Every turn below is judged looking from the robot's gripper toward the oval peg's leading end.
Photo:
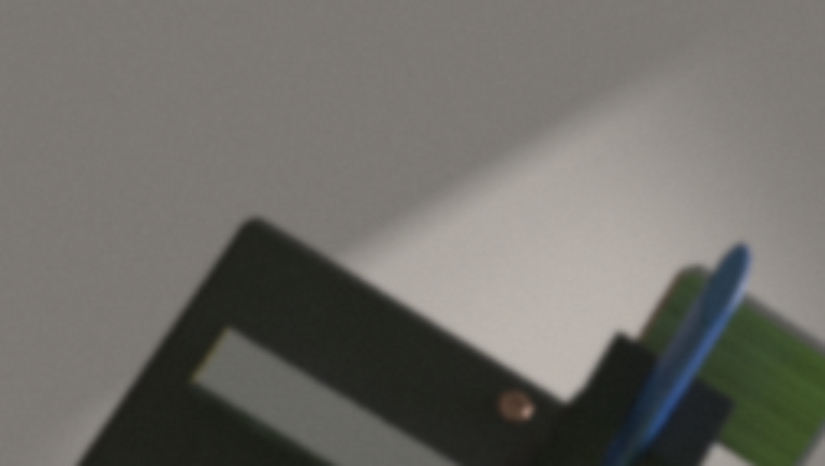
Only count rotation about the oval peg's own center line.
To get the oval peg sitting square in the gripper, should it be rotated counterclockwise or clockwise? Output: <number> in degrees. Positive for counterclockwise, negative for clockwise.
6
